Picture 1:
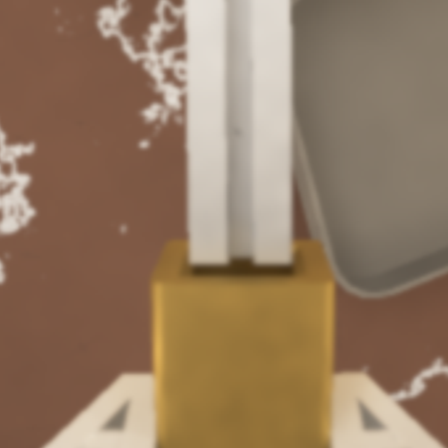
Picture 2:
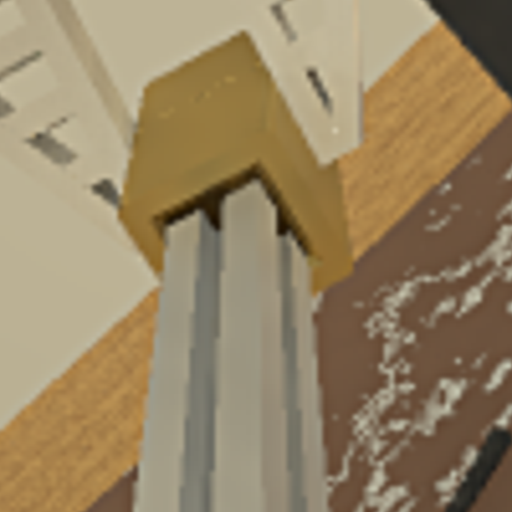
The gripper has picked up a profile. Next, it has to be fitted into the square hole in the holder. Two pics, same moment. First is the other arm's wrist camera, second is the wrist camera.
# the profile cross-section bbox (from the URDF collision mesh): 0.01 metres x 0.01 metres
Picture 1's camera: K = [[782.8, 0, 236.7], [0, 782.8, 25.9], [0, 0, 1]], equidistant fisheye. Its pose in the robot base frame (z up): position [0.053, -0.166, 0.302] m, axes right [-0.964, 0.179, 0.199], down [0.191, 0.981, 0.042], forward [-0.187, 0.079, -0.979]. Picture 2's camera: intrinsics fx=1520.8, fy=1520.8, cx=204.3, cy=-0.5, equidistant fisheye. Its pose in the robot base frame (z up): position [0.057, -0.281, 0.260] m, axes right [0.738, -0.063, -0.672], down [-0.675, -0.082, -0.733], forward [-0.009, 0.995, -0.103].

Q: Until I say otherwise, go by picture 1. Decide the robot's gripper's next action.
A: It's lined up and straight, so guide it straight in.
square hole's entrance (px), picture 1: [243, 259]
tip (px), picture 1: [241, 250]
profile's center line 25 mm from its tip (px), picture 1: [238, 10]
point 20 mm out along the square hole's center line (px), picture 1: [242, 69]
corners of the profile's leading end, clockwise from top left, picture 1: [196, 239], [286, 239], [291, 263], [189, 263]
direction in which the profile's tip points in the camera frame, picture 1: [0.01, 1.00, -0.03]
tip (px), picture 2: [238, 244]
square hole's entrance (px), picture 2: [236, 241]
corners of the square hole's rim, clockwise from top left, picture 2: [162, 222], [256, 173], [309, 259], [216, 306]
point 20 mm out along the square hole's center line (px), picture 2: [234, 337]
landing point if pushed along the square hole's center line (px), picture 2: [238, 240]
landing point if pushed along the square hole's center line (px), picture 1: [241, 259]
